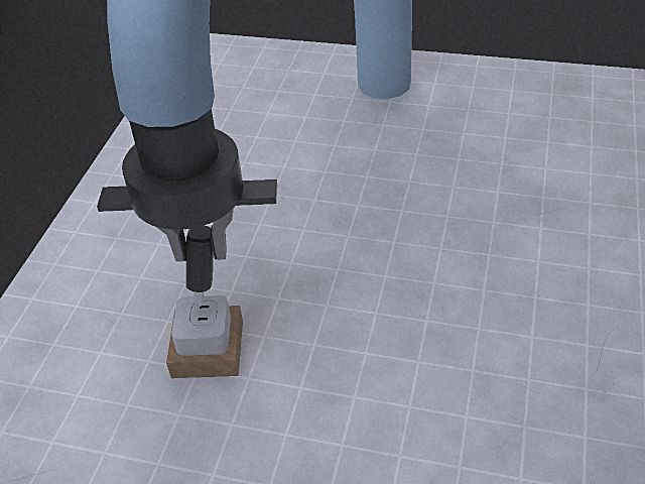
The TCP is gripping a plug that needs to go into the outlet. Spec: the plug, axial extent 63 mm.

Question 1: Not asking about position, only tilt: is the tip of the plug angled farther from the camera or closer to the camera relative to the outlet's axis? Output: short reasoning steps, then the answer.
Tip at (198, 301)
50 mm back along its center line: (200, 247)
If it were straight, that would be at (188, 258)
The difference has a component of 10.5 px farther from the camera
At about 0.91 px/mm, that's 10.5 / 0.91 = 11.5 mm
Its top leans asin(11.5 / 50) = 13° that way, so its tip points closer to the camera
So: closer
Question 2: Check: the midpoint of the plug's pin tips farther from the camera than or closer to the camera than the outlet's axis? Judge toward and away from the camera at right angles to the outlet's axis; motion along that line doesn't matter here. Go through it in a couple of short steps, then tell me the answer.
Tip at (198, 301), outlet at (203, 312)
Gap along the axis ≈ 8.9 mm
Pushed straight in, it lands at (200, 308)
Its miss has a component of 5.0 px farther from the camera
Scale that way ≈ 0.92 px/mm
Offset = 5.0 / 0.92 = 5.4 mm
So: farther
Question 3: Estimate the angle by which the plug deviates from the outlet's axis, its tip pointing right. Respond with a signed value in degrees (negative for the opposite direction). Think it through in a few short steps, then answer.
Tip at (198, 301)
50 mm back along its center line: (200, 247)
If it were straight, that would be at (188, 258)
The difference has a component of 14.4 px right
At about 1.31 px/mm, that's 14.4 / 1.31 = 11.0 mm
Its top leans asin(11.0 / 50) = 13° that way, so its tip points left
So: -13
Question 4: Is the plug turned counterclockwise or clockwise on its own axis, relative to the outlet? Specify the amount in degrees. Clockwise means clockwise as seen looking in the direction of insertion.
0 degrees
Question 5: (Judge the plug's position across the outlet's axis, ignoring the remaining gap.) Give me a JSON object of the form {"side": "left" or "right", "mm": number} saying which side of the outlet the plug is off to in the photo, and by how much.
{"side": "left", "mm": 1.5}
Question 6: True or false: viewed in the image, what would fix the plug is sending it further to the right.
True
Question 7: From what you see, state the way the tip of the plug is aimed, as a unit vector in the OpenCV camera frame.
[-0.09, 0.88, 0.47]
